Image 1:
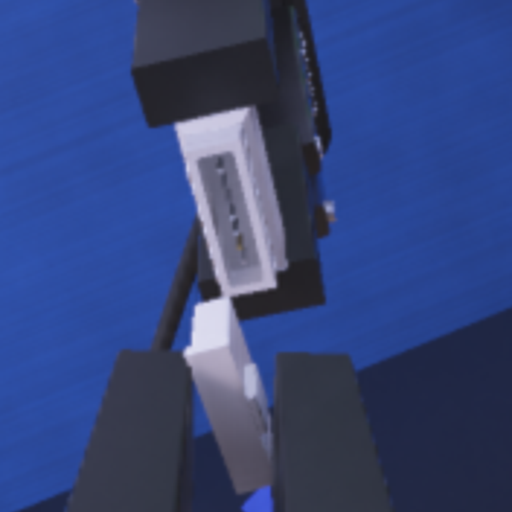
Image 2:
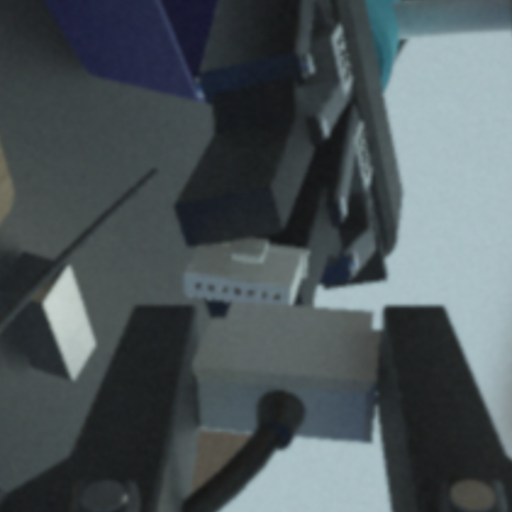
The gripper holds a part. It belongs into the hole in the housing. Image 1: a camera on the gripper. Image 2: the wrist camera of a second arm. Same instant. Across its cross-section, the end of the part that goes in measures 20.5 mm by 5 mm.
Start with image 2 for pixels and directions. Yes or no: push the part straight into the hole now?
No. Turn the part 4° clockwise, as seen from its tail end. Move the part 13 mm to the right and 7 mm toward the viewer. Then guide it straight in.
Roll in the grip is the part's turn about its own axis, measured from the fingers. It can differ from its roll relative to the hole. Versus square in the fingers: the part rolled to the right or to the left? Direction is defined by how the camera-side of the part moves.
Right
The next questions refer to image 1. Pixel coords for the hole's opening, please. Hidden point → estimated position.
(231, 221)
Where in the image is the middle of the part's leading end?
(233, 363)
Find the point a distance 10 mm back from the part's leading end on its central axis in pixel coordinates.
(233, 400)
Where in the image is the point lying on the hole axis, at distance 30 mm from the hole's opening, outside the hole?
(226, 320)
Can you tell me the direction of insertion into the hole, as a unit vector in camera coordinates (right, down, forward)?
[0.01, -0.51, 0.86]
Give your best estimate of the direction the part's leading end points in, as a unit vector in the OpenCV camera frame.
[0.01, -0.49, 0.87]
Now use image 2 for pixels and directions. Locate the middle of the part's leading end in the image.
(237, 291)
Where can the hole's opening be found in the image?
(302, 327)
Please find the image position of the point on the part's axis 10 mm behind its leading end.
(247, 266)
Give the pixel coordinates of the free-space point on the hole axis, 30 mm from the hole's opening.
(321, 250)
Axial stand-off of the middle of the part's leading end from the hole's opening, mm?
16 mm
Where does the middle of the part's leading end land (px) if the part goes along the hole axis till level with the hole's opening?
(219, 334)
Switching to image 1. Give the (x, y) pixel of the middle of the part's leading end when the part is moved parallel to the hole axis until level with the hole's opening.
(235, 309)
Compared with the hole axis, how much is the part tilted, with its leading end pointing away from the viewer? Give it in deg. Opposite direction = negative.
1
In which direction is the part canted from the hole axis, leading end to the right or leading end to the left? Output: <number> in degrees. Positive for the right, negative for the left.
0
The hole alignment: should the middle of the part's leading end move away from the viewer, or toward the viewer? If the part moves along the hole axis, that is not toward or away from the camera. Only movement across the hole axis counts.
Toward
